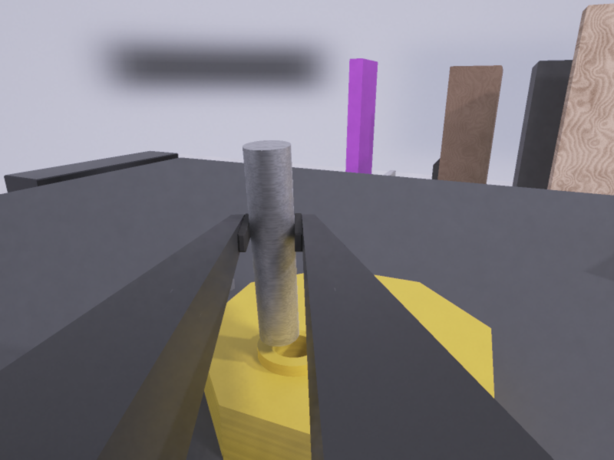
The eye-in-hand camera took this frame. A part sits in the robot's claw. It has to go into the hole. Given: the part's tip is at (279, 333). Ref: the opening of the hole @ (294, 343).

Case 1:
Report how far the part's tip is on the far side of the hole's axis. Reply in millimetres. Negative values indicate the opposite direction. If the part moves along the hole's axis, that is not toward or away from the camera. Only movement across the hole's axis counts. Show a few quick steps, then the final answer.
Lower end at (279, 333), hole at (294, 343)
Gap along the axis ≈ 4.7 mm
Pushed straight in, it lands at (279, 346)
Its miss has a component of 2.8 px nearer to the camera
Scale that way ≈ 1.81 px/mm
Offset = 2.8 / 1.81 = 1.5 mm
So: -1.5
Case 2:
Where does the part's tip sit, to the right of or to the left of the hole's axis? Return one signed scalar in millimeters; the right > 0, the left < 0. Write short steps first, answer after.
Lower end at (279, 333), hole at (294, 343)
Gap along the axis ≈ 4.7 mm
Pushed straight in, it lands at (279, 346)
Its miss has a component of 14.5 px to the left
Scale that way ≈ 3.11 px/mm
Offset = 14.5 / 3.11 = 4.7 mm
So: -4.7
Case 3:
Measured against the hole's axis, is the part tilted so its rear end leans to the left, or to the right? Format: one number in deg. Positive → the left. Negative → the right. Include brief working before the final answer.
Lower end at (279, 333)
50 mm back along its center line: (269, 181)
If it were straight, that would be at (276, 177)
The difference has a component of 6.8 px to the left
At about 3.67 px/mm, that's 6.8 / 3.67 = 1.9 mm
Its rear end leans asin(1.9 / 50) = 2° that way, so its lower end points to the right
So: +2
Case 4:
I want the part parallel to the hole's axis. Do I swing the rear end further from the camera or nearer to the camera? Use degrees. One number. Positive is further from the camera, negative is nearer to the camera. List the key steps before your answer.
Lower end at (279, 333)
50 mm back along its center line: (269, 181)
If it were straight, that would be at (276, 177)
The difference has a component of 3.0 px nearer to the camera
At about 0.76 px/mm, that's 3.0 / 0.76 = 3.9 mm
Its rear end leans asin(3.9 / 50) = 4° that way, so its lower end points further from the camera
So: +4
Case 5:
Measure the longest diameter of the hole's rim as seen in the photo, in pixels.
40
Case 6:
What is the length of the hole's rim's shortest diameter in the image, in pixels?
23
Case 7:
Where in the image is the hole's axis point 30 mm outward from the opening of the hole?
(293, 257)
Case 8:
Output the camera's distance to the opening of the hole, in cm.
13.8 cm
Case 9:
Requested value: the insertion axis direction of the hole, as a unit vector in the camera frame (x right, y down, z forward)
[0.00, 0.95, 0.32]
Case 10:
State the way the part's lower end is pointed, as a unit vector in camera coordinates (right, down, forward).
[0.03, 0.92, 0.40]
